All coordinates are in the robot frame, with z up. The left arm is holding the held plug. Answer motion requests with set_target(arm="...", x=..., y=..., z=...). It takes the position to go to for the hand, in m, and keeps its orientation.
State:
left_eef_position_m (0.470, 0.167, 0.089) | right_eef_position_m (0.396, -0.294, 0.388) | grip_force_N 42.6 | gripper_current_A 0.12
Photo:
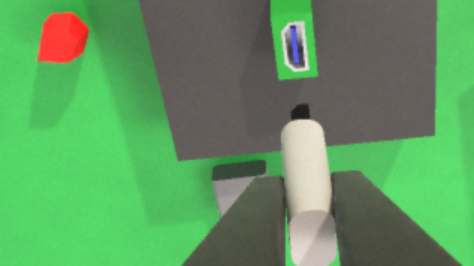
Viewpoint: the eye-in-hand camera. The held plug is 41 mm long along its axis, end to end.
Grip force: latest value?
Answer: 42.6 N

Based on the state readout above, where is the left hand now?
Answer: (0.470, 0.167, 0.089)

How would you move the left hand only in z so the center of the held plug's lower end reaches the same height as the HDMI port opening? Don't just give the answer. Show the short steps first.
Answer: Now at (0.470, 0.167, 0.089)
Move by (0.000, 0.000, -0.029)
x: 0.470 + 0.000 = 0.470
y: 0.167 + 0.000 = 0.167
z: 0.089 - 0.029 = 0.060
Final answer: set_target(arm="left", x=0.470, y=0.167, z=0.060)

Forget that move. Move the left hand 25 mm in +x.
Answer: set_target(arm="left", x=0.495, y=0.167, z=0.089)
